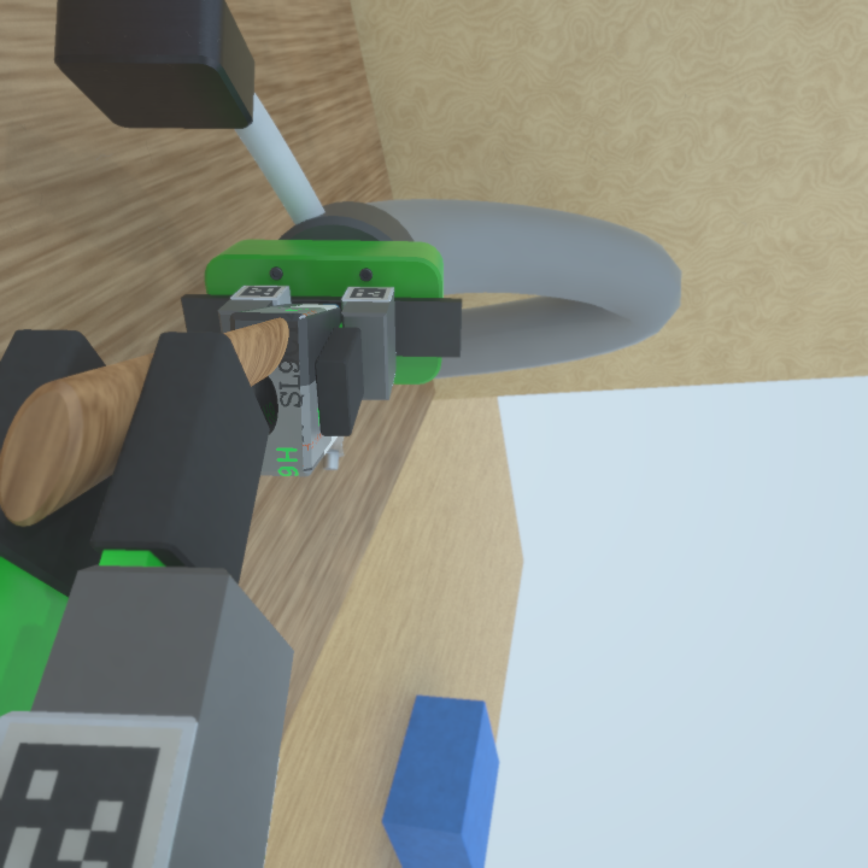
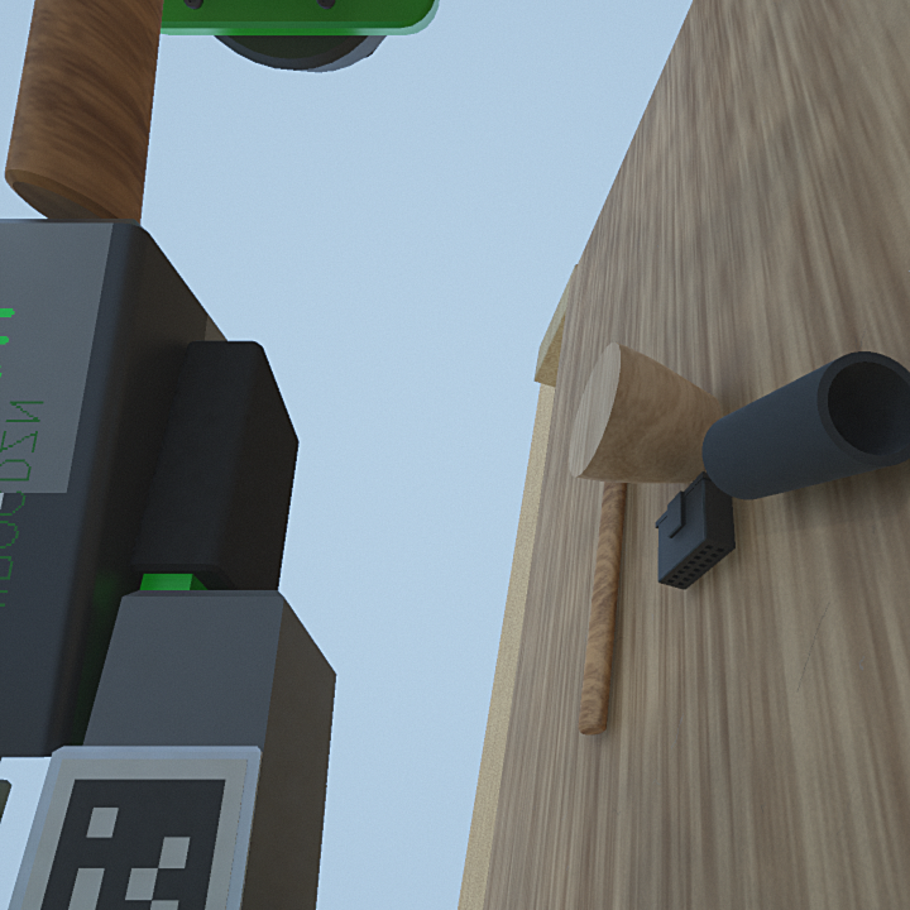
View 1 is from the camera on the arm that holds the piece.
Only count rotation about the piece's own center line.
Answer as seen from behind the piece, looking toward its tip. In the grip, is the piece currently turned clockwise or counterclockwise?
clockwise

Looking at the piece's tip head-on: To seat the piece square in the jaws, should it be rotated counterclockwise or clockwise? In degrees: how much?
clockwise, 25 deg

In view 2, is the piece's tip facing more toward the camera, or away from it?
toward

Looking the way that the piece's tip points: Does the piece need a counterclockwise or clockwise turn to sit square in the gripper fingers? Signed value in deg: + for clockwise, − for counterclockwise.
-25

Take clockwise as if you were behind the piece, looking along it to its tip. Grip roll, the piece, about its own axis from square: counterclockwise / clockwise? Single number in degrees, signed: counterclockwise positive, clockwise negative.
-25
